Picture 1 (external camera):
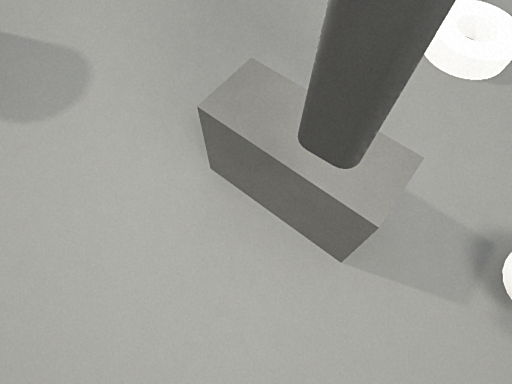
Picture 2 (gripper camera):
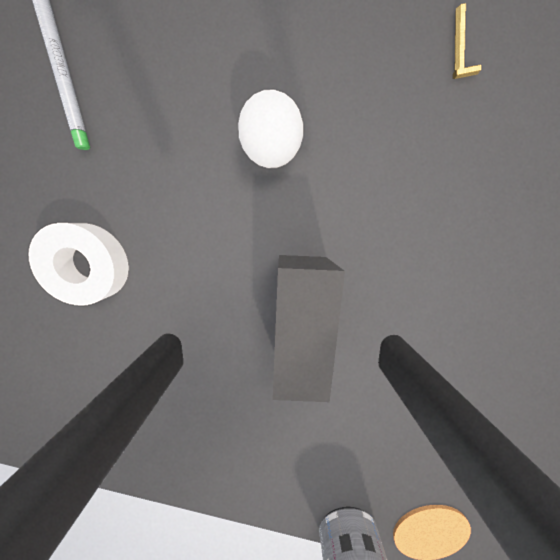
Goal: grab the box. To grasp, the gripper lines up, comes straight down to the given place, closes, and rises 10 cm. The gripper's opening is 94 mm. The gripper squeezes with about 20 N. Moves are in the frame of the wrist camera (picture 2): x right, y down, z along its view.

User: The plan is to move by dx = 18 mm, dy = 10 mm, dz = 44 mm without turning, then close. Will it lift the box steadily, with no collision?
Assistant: No.
